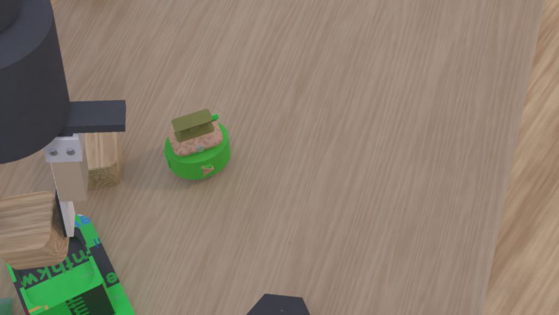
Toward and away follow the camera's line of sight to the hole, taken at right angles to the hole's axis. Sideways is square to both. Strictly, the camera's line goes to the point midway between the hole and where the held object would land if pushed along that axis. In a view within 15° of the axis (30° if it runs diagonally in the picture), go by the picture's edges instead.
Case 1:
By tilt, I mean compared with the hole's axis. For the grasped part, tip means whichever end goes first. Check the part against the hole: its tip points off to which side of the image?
Right
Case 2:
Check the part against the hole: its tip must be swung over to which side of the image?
Left
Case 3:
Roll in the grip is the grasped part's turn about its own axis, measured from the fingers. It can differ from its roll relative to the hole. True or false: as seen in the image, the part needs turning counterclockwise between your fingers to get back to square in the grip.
True
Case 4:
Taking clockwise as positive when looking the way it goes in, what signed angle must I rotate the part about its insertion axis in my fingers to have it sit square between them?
-3°
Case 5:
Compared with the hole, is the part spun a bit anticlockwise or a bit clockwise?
clockwise
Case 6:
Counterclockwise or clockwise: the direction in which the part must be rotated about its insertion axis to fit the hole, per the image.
counterclockwise
